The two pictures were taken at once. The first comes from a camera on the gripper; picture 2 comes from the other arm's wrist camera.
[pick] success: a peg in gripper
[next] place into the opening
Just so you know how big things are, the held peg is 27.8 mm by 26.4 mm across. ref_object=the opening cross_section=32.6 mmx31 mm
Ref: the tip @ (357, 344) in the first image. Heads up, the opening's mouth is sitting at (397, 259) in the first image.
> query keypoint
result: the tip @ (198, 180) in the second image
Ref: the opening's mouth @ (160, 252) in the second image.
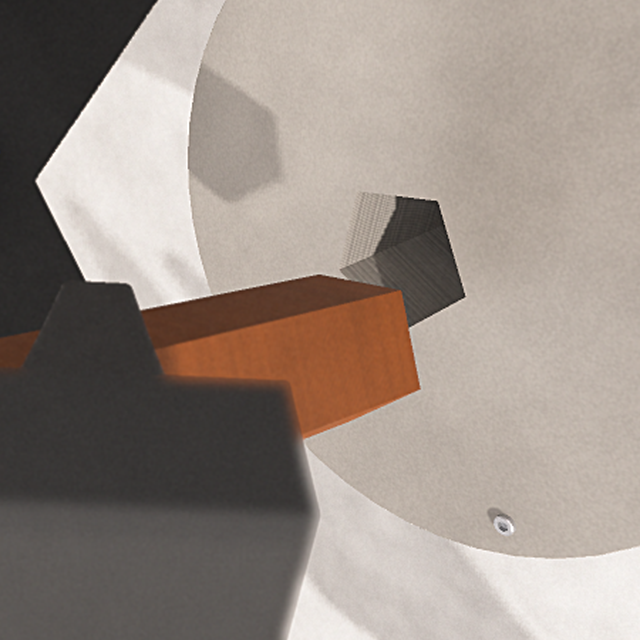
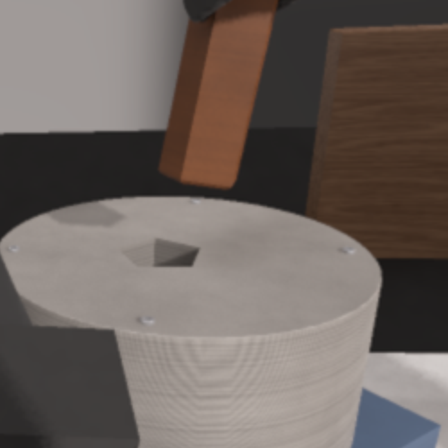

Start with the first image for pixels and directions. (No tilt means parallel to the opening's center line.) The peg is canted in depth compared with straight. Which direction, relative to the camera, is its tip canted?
Away from the camera
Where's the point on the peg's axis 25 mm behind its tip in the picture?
(267, 371)
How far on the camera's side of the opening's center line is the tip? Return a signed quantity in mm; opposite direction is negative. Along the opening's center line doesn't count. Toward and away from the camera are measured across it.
+11
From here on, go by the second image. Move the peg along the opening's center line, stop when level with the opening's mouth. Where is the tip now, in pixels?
(192, 265)
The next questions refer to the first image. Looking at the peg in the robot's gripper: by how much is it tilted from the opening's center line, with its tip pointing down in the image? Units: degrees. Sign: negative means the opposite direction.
+7
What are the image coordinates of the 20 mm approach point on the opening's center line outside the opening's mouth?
(334, 286)
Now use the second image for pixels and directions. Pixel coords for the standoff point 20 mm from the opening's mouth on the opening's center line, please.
(162, 204)
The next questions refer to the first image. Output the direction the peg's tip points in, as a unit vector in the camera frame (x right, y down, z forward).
[0.76, -0.15, 0.64]
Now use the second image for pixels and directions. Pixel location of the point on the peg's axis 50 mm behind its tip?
(230, 34)
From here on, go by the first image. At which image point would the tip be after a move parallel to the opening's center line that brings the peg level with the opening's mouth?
(463, 291)
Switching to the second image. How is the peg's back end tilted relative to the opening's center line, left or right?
Right
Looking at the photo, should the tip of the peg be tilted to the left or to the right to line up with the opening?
To the right.
